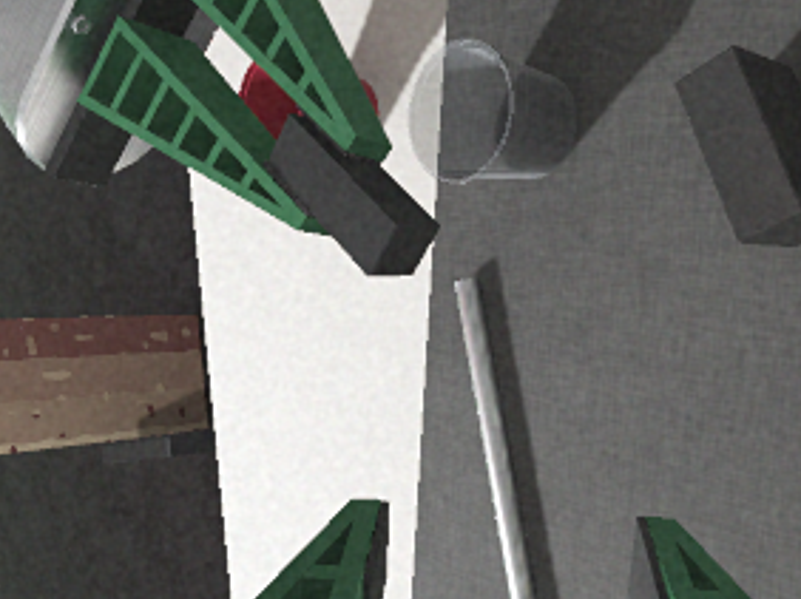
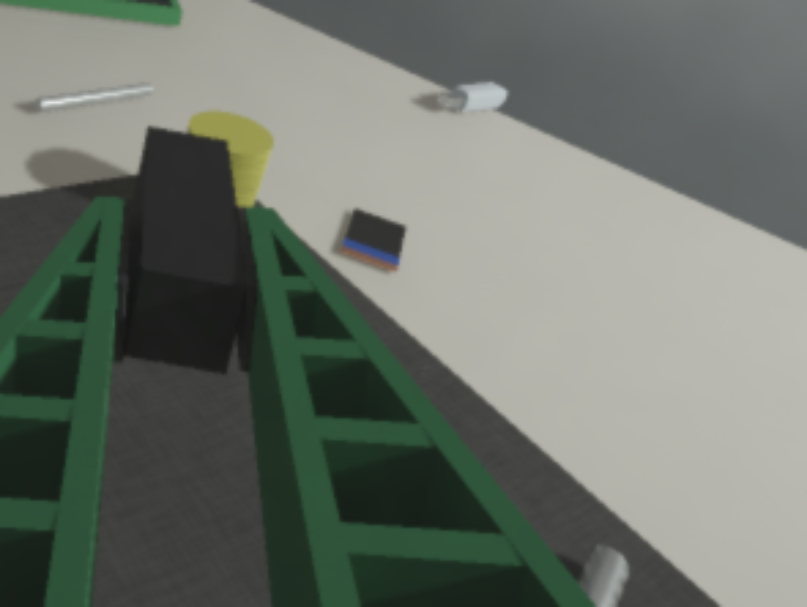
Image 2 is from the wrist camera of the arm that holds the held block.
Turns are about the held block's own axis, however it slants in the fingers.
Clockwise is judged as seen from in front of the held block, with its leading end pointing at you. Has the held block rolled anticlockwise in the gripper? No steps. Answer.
Yes
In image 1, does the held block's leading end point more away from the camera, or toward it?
Toward
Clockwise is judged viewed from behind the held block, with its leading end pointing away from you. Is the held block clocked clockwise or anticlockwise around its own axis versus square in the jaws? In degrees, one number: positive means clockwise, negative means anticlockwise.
8
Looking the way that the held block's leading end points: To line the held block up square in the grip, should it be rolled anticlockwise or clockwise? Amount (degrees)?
8° anticlockwise
